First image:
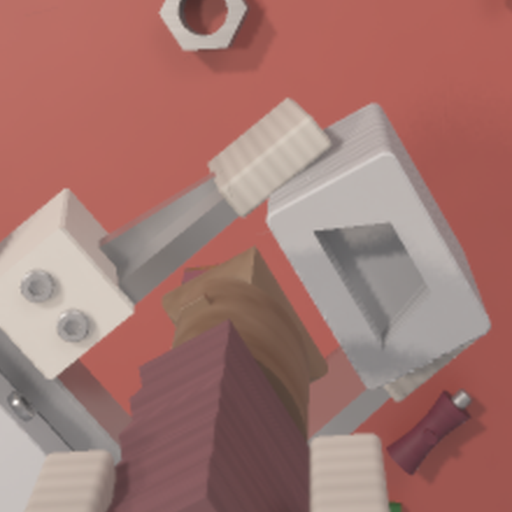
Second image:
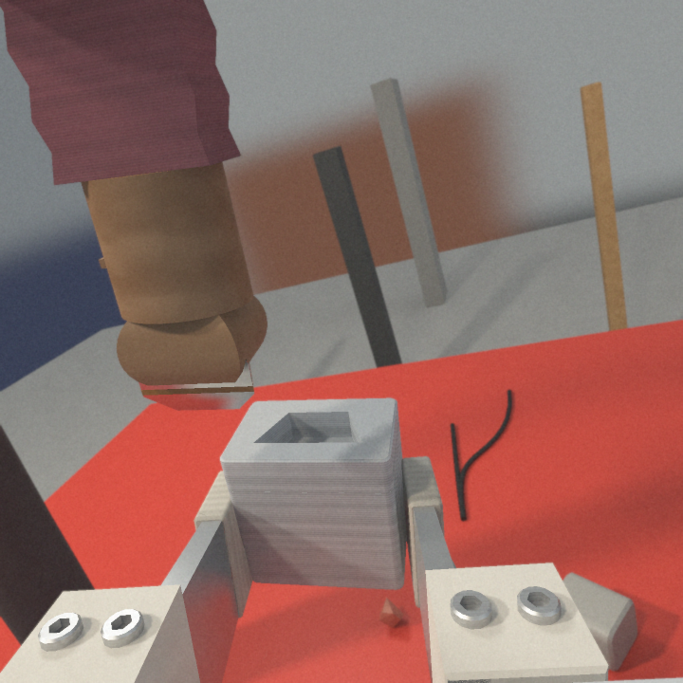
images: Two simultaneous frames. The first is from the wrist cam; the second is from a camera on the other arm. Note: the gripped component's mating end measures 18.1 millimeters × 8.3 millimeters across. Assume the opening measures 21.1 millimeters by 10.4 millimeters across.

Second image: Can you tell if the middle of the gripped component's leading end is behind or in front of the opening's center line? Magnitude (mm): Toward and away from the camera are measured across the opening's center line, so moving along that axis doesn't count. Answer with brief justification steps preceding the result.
The second image: tip at (213, 401), opening at (312, 426)
The first image: tip at (249, 299), opening at (379, 274)
Let g be the gap along the axis, d the offset away from the second image's camera, and s the offset to the right in the second image
s ≈ -15.8 mm
In the second image it looks 6.8 mm out along the axis: 0.84 g + 0.54 d + 0.05 s = 6.8
In the first image it looks 0.5 mm out along the axis: 0.36 g - 0.63 d + 0.69 s = 0.5
Solving: g = 15.1 mm, d = -9.5 mm
Answer: 9.5 mm in front
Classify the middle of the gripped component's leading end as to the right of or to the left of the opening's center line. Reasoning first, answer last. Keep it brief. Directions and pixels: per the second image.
Tip at (213, 401), opening at (312, 426)
Gap along the axis ≈ 15.2 mm
Pushed straight in, it lands at (233, 476)
Its miss has a component of 87.6 px to the left
Scale that way ≈ 5.54 px/mm
Offset = 87.6 / 5.54 = 15.8 mm
Answer: left
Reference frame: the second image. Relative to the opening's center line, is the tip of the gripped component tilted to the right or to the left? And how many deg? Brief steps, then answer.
Tip at (213, 401)
50 mm back along its center line: (118, 47)
If it were straight, that would be at (120, 46)
The difference has a component of 2.0 px to the left
At about 8.62 px/mm, that's 2.0 / 8.62 = 0.2 mm
Its rear end leans asin(0.2 / 50) = 0° that way
Answer: 0 degrees
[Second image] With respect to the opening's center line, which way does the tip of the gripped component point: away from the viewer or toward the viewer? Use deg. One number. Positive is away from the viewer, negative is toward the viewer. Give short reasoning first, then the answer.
If it were straight, the gripped component would be seen about 62° from end-on
It's seen about 62° from end-on
Its rear end leans 62 - 62 = 0°
Answer: 0
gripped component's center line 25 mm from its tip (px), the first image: (240, 380)
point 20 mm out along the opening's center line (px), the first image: (389, 329)
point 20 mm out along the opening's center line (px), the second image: (296, 332)
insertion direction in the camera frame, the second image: [0.12, 0.90, 0.41]
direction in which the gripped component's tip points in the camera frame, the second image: [0.13, 0.90, 0.41]
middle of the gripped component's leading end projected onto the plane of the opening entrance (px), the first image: (253, 260)
